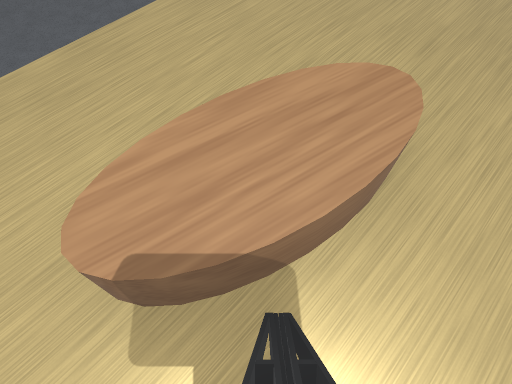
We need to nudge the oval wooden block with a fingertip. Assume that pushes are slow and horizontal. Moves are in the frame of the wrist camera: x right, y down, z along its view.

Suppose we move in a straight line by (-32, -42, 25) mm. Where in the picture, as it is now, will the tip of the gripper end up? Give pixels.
(202, 203)

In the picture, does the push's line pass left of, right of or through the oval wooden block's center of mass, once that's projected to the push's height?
Left of it

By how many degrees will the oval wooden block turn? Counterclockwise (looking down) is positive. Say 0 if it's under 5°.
-25
